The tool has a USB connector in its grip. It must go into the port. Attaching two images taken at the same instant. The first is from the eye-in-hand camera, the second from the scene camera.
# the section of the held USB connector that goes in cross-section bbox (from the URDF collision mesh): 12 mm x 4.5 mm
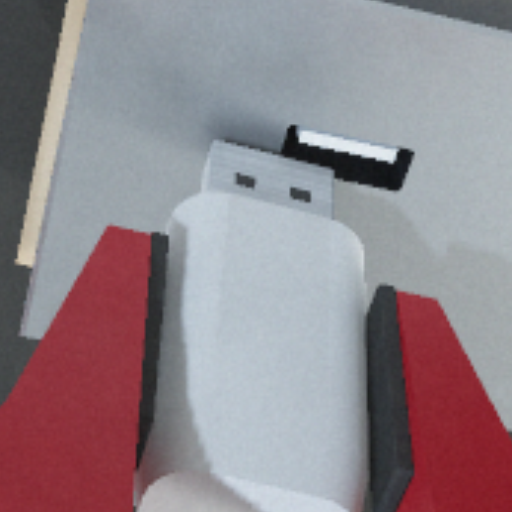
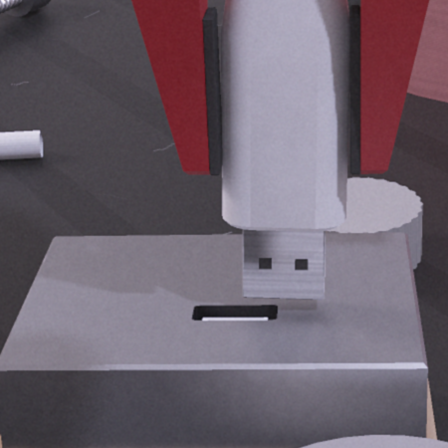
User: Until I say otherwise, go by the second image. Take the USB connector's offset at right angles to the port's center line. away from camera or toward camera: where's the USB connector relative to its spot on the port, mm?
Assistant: away from camera, 1.6 mm
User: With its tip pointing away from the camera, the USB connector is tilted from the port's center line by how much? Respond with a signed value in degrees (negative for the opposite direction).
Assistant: 0
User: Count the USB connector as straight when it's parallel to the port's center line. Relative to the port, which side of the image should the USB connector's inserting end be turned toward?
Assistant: Right
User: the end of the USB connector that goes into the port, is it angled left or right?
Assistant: left
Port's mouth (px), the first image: (345, 158)
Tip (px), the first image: (268, 172)
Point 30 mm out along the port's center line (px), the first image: (358, 365)
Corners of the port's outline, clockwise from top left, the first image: (289, 123), (415, 150), (400, 192), (276, 166)
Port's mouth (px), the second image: (235, 312)
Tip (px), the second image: (283, 293)
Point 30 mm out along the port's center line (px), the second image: (227, 119)
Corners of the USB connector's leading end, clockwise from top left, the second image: (244, 285), (324, 287), (323, 300), (242, 298)
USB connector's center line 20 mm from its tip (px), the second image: (284, 166)
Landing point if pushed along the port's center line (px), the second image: (284, 306)
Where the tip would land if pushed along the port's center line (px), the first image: (268, 159)
